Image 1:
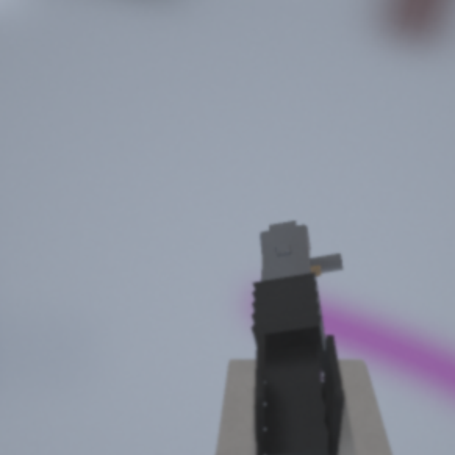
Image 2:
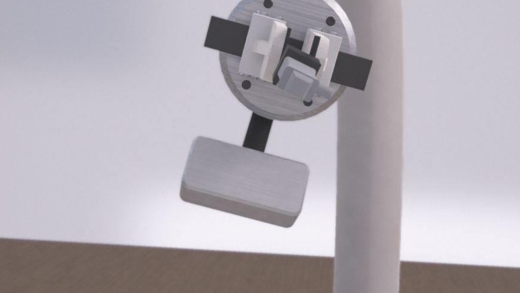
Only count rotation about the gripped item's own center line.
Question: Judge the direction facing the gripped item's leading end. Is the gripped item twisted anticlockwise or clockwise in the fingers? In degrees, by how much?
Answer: clockwise, 11°
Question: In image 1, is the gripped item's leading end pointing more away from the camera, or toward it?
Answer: away
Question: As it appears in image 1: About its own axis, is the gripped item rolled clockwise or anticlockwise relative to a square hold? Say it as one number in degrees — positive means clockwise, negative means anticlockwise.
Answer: -11
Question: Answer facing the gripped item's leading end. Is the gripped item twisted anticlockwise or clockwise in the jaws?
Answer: clockwise
